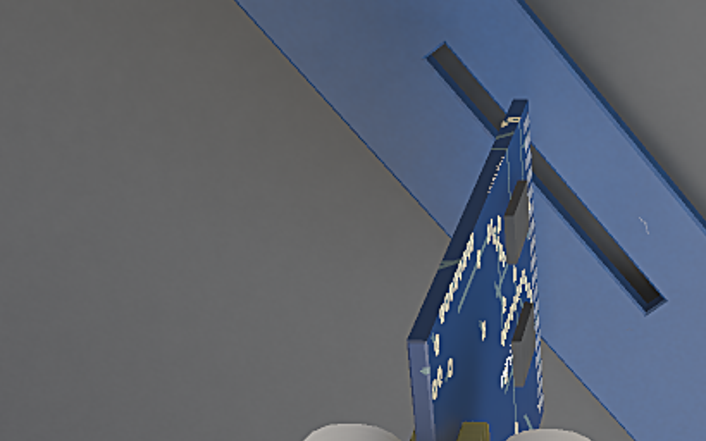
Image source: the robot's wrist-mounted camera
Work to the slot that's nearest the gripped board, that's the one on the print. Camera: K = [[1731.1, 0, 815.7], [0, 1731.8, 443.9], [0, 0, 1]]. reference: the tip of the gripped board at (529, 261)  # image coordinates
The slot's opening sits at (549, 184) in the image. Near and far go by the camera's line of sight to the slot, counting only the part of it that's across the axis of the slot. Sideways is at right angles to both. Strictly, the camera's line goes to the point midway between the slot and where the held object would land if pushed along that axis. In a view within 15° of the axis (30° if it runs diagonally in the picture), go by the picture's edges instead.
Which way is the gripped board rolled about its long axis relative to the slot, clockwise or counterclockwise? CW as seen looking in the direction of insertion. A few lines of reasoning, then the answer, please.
Across its leading end, its midline runs from (522, 261) to (536, 262)
Matched to the slot, that would run from (524, 265) to (534, 258)
So it's rolled about 38° clockwise
Final answer: Clockwise
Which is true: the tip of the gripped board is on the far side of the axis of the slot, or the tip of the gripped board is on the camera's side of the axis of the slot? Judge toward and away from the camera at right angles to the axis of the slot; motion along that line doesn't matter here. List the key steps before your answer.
Leading end at (529, 261), slot at (549, 184)
Gap along the axis ≈ 11.8 mm
Pushed straight in, it lands at (542, 221)
Its miss has a component of 36.9 px away from the camera
Scale that way ≈ 7.77 px/mm
Offset = 36.9 / 7.77 = 4.7 mm
Final answer: Far side
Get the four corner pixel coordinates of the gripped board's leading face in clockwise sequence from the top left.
(513, 98), (528, 99), (543, 409), (530, 409)
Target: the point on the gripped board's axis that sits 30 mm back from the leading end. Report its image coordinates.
(487, 386)
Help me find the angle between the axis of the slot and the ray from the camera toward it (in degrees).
23°
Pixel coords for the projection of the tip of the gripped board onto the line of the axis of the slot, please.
(535, 223)
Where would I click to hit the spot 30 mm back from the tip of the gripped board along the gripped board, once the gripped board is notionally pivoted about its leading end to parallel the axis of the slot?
(488, 387)
